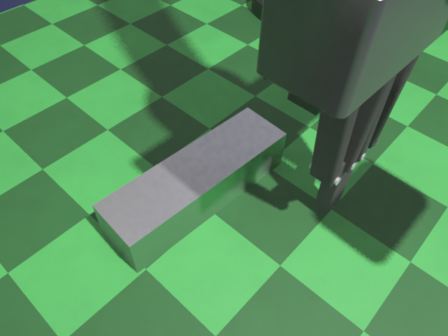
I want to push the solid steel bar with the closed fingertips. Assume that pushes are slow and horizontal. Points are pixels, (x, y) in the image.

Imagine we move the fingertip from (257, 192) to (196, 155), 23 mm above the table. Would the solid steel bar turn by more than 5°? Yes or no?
Yes

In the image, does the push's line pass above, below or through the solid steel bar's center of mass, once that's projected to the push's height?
Above it

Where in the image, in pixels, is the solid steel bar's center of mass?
(198, 182)
